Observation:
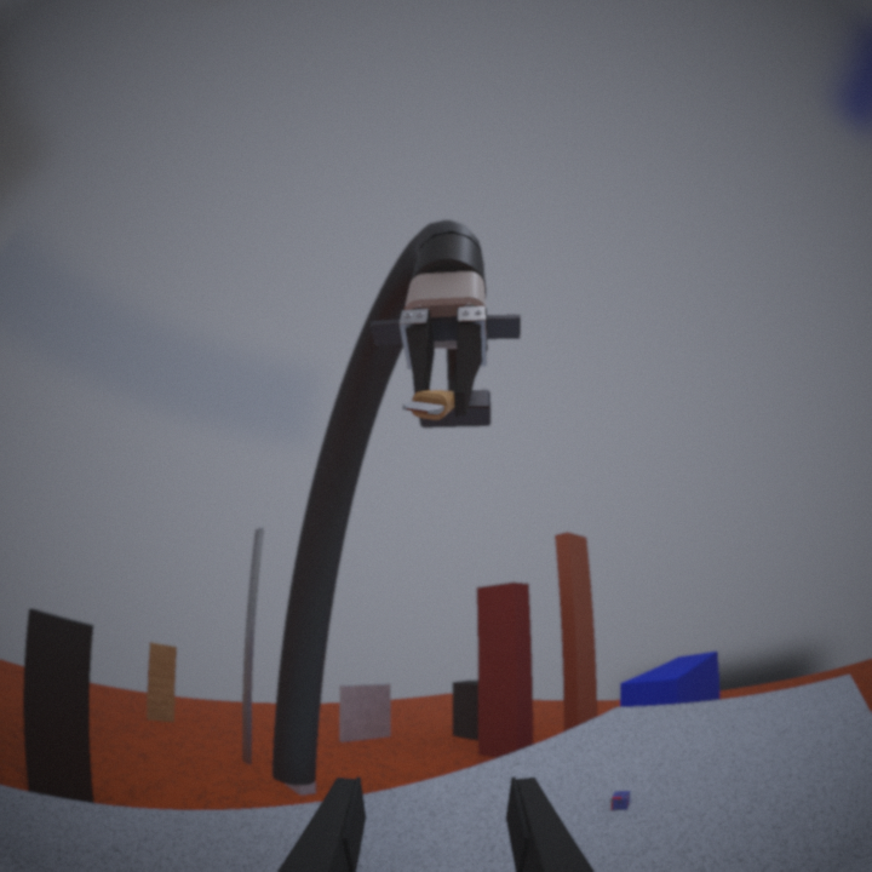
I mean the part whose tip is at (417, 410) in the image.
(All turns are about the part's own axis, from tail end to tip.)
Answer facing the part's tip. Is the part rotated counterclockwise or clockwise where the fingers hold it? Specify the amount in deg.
clockwise, 10°
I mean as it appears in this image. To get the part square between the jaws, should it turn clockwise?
no
